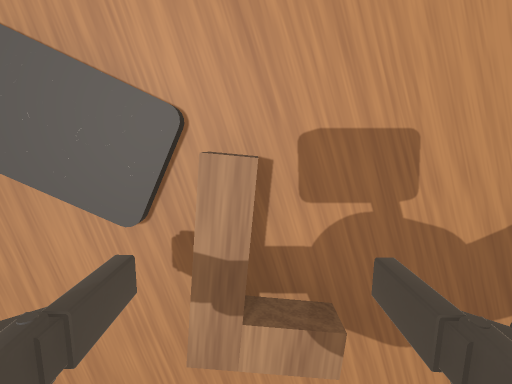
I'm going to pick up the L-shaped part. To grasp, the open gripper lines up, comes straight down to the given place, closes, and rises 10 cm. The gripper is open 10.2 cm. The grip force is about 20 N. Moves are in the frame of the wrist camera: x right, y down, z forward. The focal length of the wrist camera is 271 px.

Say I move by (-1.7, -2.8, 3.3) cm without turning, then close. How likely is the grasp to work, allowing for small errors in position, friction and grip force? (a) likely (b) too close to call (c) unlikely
a

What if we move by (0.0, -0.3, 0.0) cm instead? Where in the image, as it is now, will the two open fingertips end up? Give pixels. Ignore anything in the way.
(136, 267) and (372, 269)

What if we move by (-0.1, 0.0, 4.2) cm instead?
(165, 252) and (339, 254)

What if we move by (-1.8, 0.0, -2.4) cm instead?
(54, 295) and (350, 298)
